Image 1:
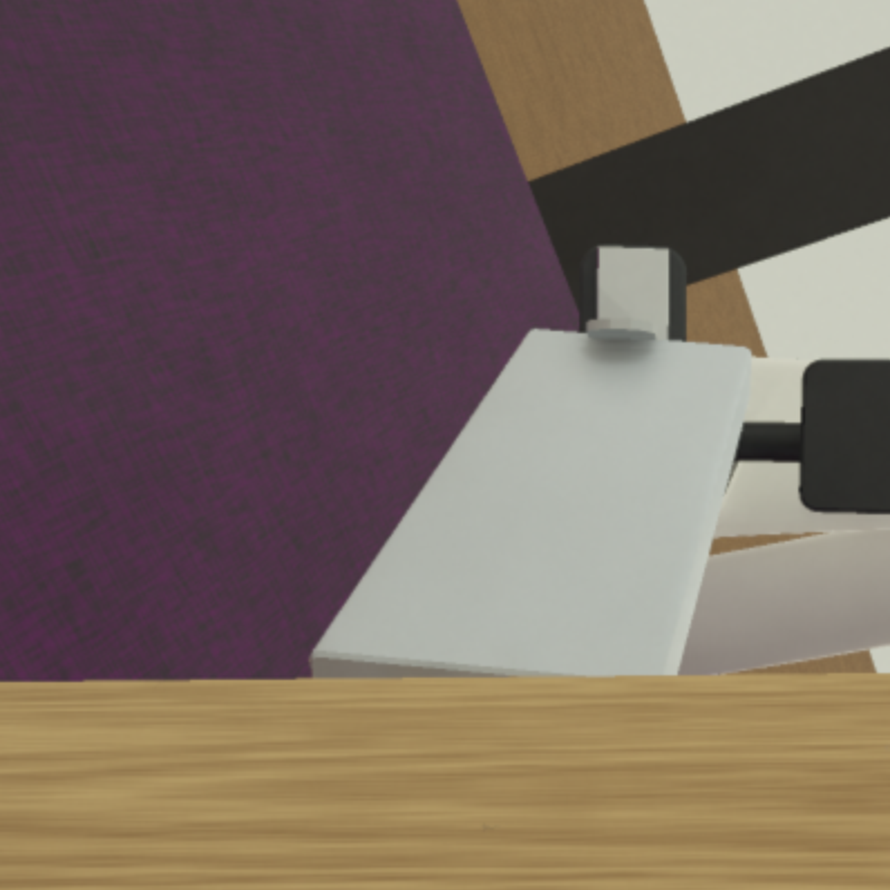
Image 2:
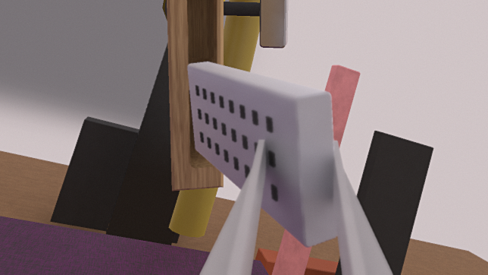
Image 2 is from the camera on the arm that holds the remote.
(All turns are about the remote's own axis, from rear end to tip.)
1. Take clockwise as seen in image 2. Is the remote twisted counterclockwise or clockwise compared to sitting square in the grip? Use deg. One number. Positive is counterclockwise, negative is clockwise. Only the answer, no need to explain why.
+4.7
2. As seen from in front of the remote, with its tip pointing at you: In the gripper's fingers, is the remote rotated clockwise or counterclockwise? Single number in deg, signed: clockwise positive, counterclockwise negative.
+4.7
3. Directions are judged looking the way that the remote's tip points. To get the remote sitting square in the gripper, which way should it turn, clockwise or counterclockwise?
clockwise
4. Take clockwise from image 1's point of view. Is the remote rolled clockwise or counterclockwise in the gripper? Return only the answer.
clockwise
